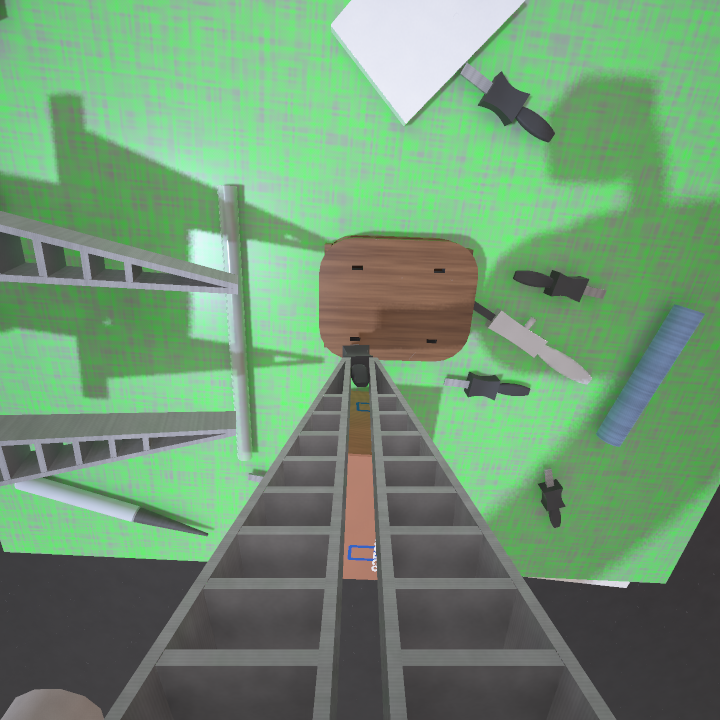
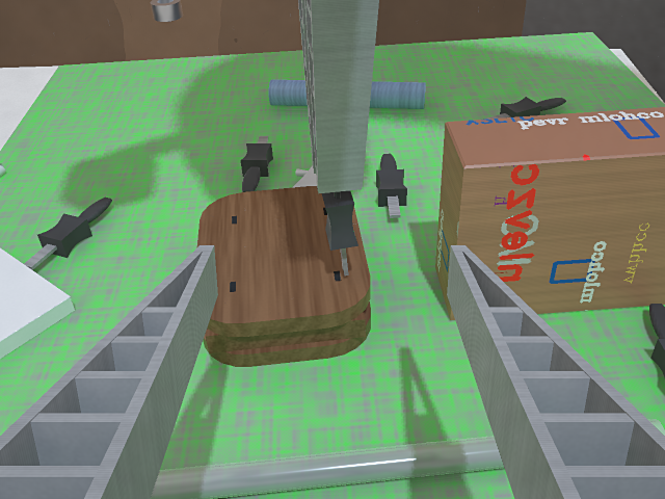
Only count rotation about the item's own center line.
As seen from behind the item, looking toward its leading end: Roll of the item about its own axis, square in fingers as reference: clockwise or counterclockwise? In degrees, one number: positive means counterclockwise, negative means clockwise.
0

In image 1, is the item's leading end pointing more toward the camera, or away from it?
away
